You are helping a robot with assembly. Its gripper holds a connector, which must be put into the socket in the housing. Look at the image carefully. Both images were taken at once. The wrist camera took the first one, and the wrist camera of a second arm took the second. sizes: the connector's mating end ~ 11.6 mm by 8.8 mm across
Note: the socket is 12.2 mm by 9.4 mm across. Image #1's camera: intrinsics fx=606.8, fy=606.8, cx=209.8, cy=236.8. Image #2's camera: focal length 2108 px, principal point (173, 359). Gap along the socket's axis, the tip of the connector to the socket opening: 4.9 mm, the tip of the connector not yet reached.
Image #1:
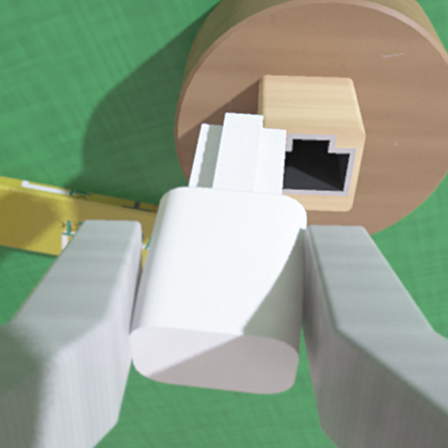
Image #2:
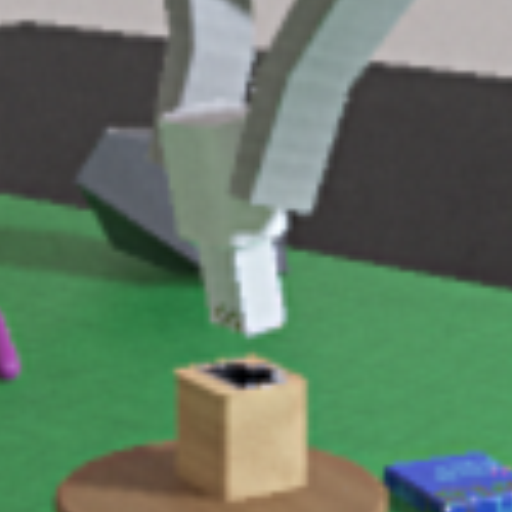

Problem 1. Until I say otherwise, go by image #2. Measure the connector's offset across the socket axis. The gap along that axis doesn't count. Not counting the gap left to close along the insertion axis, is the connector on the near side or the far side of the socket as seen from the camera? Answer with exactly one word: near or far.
far
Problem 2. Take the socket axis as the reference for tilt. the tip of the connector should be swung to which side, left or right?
left
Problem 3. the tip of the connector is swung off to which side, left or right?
right
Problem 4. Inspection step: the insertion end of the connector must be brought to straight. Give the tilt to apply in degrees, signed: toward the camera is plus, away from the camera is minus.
2°
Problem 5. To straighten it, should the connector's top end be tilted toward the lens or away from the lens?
Away from the lens, 2 degrees.
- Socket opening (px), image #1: (307, 171)
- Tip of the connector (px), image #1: (243, 144)
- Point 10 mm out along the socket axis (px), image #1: (310, 210)
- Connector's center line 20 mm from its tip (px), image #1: (228, 253)
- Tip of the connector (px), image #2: (247, 323)
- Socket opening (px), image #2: (240, 375)
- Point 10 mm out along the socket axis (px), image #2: (240, 313)
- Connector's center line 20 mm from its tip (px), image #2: (226, 204)
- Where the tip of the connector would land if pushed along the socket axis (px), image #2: (246, 352)
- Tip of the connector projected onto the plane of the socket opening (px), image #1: (244, 126)
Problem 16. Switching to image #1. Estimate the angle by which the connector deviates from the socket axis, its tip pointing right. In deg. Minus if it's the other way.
4
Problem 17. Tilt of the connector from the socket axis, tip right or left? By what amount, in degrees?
4° right
